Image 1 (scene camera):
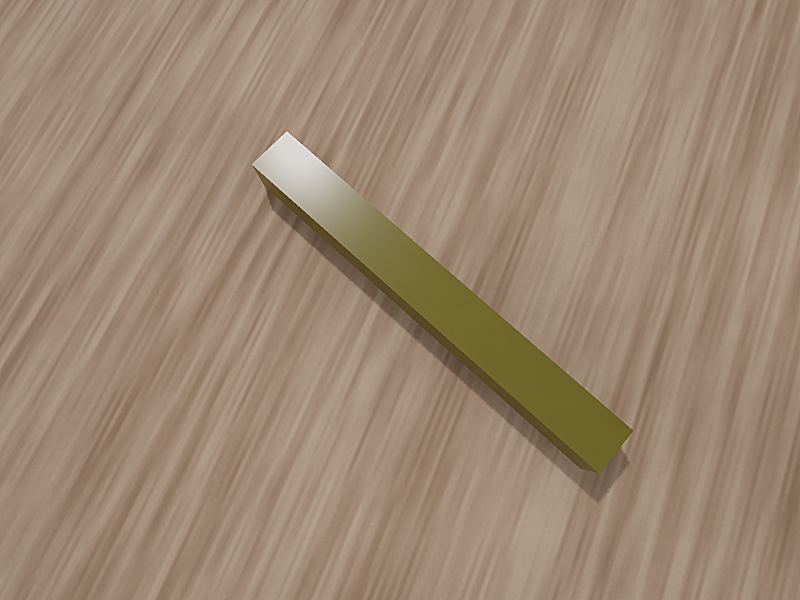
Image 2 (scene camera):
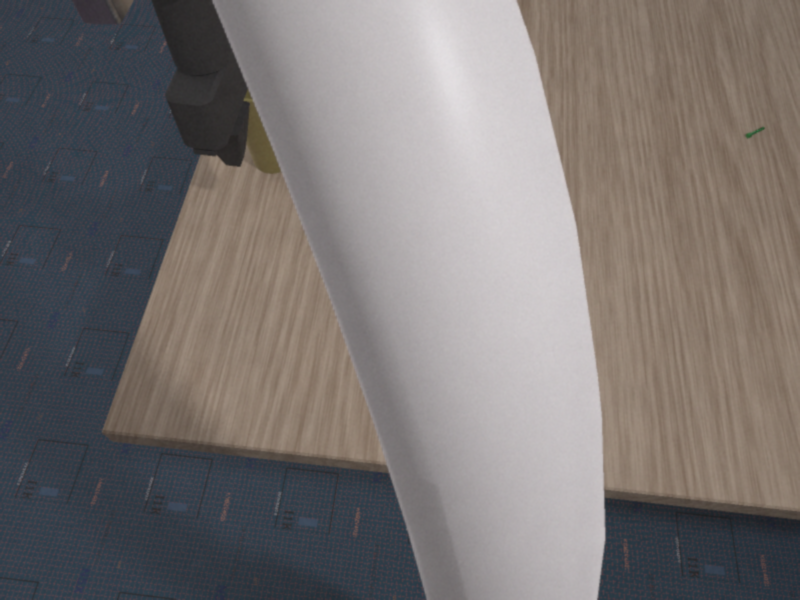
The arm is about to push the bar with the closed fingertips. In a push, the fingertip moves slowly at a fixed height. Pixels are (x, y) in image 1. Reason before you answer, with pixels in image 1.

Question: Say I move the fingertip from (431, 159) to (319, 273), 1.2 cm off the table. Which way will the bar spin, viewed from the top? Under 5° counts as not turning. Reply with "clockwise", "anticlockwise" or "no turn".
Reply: Center of mass: (429, 295)
Looking along the push, its line passes 3.2 cm right of the center of mass.
Pushing on the right turns it counterclockwise.
Answer: anticlockwise
